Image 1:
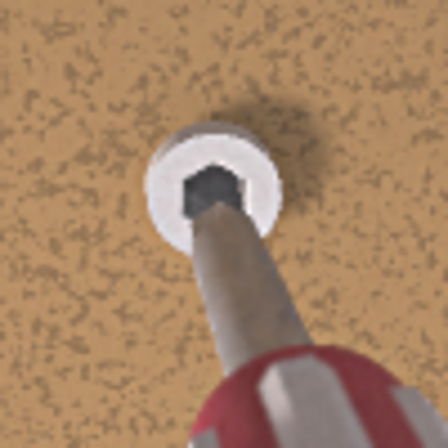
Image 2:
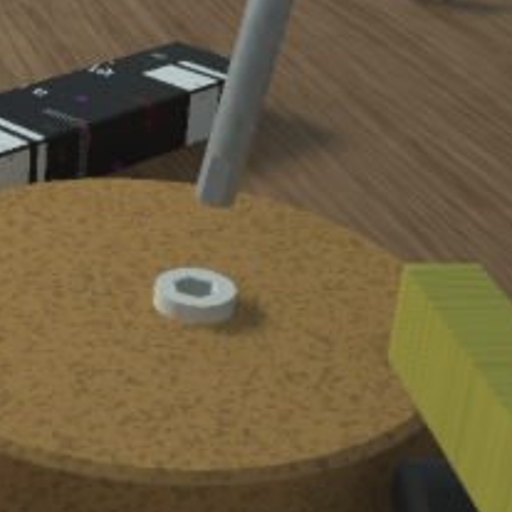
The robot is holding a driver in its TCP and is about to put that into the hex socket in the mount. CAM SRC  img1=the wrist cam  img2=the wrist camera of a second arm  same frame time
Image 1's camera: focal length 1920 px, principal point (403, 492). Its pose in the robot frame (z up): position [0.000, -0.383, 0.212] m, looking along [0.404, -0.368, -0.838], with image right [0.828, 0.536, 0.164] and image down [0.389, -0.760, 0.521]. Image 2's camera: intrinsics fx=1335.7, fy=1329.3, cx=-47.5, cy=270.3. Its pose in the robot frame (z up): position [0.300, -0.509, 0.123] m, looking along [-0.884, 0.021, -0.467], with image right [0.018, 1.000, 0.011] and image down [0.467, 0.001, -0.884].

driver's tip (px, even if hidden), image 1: (221, 236)
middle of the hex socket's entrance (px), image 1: (214, 197)
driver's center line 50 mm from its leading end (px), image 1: (263, 345)
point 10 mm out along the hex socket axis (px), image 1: (221, 230)
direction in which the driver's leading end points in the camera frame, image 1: [-0.16, -0.32, 0.93]
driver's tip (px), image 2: (213, 202)
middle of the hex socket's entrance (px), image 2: (195, 286)
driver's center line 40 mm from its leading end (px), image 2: (268, 5)
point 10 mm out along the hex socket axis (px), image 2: (200, 243)
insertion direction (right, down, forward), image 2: [-0.01, 0.88, 0.47]
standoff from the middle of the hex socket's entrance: 18.1 mm
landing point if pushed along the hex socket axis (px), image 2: (204, 282)
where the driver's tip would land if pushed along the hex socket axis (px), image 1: (209, 175)
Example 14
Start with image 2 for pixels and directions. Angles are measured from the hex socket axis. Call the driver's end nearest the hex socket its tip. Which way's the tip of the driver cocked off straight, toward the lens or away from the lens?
Toward
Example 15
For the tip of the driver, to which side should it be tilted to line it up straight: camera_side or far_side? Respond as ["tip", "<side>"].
["tip", "far_side"]
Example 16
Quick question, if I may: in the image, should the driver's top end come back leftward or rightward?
It should come back 9° leftward.
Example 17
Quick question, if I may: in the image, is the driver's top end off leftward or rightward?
It is off 9° rightward.
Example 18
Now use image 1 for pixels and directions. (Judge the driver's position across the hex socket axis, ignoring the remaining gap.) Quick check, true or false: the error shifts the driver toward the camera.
True
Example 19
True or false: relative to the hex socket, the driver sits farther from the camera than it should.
False
